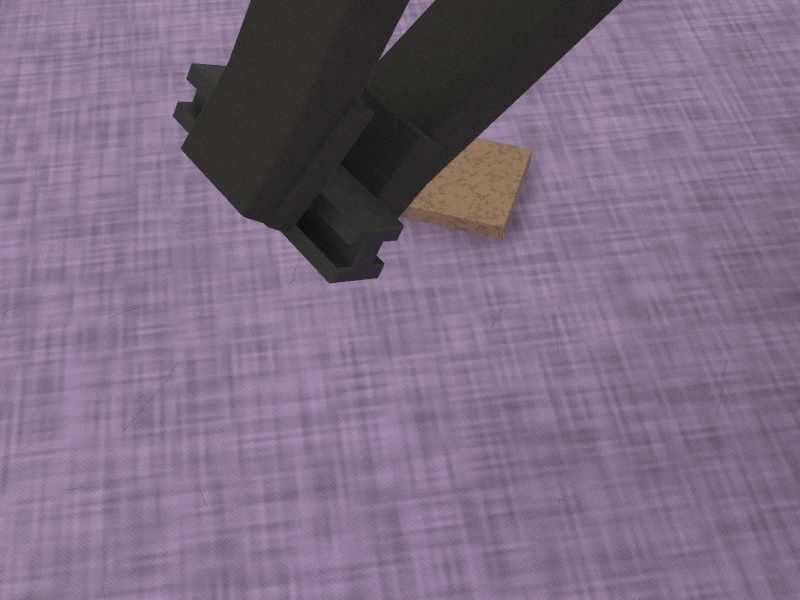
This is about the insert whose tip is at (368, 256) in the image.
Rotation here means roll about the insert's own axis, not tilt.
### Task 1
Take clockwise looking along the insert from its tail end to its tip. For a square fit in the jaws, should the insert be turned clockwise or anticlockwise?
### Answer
anticlockwise

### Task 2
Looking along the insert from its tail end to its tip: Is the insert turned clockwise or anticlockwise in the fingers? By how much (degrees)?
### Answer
17° clockwise

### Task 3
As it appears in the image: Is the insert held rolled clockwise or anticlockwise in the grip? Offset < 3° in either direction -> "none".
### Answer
anticlockwise
